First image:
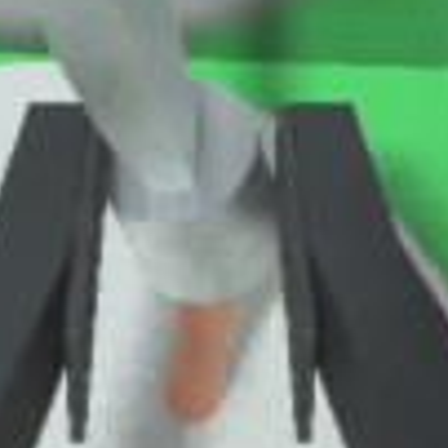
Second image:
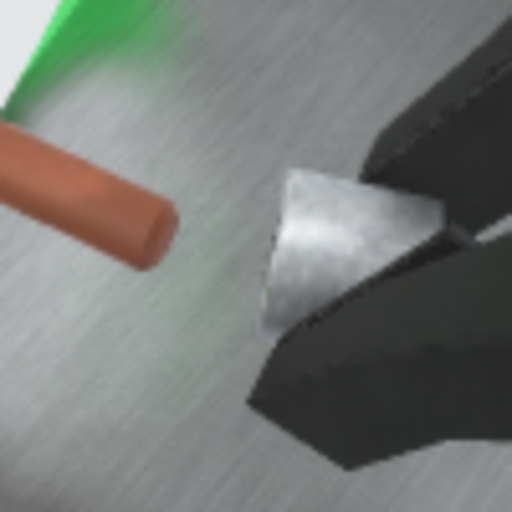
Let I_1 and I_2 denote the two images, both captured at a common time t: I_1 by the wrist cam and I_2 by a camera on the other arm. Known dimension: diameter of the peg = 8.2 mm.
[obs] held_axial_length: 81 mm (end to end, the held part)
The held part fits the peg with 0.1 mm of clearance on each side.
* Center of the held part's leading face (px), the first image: [210, 229]
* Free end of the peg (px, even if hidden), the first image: [213, 234]
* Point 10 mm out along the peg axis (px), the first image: [218, 190]
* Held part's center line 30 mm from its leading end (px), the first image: [137, 62]
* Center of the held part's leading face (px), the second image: [270, 253]
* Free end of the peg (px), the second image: [165, 240]
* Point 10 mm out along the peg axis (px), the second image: [251, 282]
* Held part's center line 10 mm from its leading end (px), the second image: [369, 274]
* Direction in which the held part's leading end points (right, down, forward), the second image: [-0.98, -0.21, 0.04]
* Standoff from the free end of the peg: 11.3 mm
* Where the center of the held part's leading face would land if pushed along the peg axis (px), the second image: [171, 206]
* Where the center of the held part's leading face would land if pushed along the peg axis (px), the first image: [204, 277]
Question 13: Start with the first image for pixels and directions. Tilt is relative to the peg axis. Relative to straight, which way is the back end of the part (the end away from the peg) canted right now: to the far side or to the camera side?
Far side
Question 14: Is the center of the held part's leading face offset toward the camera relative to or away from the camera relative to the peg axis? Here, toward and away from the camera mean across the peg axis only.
Toward
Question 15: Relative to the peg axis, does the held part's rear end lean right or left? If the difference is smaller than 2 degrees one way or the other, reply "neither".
Left
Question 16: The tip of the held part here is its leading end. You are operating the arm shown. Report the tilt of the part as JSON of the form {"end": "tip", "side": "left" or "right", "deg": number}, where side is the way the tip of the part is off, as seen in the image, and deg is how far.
{"end": "tip", "side": "right", "deg": 18}
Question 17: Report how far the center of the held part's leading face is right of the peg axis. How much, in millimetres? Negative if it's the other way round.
-0.3
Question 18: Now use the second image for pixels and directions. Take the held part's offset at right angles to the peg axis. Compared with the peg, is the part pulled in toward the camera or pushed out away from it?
Pulled in
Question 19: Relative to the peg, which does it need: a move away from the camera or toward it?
away
